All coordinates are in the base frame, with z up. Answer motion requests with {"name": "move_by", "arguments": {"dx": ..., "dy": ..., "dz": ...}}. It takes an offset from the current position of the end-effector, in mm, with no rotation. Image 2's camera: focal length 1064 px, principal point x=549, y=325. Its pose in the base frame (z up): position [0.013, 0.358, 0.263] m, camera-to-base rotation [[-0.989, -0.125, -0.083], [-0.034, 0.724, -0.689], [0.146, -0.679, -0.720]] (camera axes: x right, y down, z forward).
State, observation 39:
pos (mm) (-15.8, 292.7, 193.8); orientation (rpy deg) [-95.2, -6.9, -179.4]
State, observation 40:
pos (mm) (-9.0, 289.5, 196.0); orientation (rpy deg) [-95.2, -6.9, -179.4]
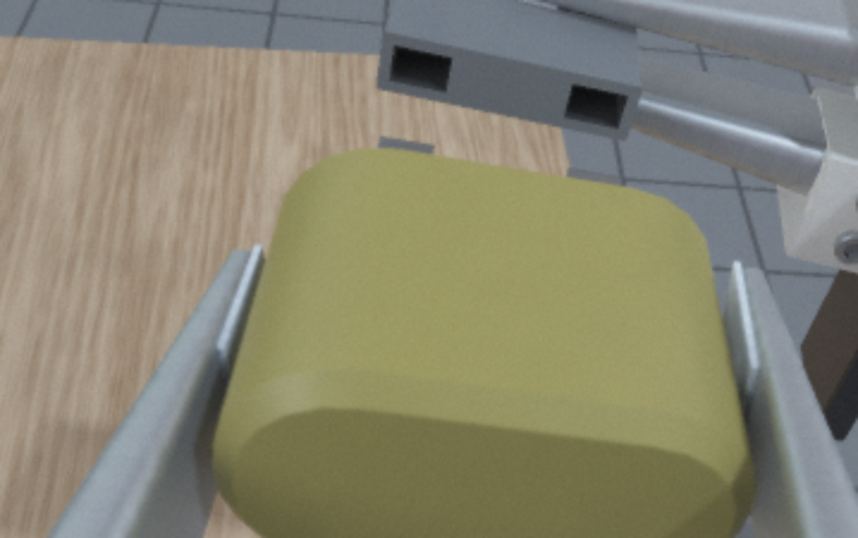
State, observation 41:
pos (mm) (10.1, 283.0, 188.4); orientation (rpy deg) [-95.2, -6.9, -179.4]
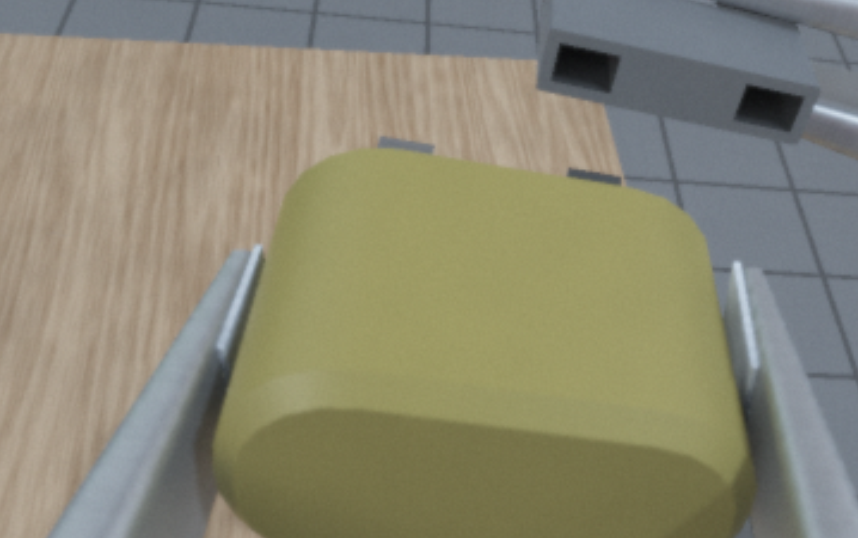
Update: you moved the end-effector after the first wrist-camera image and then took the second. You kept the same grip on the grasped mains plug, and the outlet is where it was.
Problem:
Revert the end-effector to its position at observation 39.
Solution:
{"name": "move_by", "arguments": {"dx": -25.9, "dy": 9.7, "dz": 5.4}}

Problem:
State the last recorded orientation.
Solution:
[-95.2, -6.9, -179.4]
